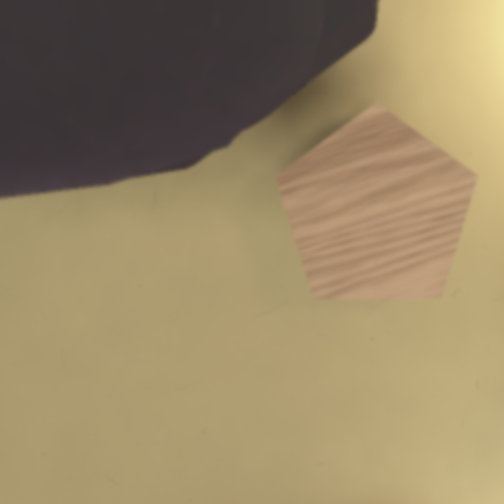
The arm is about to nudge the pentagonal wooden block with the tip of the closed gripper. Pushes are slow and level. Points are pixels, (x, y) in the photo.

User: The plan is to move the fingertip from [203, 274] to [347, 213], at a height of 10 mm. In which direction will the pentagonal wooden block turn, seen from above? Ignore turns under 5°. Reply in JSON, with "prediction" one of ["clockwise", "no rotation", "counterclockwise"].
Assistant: {"prediction": "no rotation"}

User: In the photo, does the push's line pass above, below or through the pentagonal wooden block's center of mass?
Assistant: Through it

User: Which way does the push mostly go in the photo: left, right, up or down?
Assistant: right
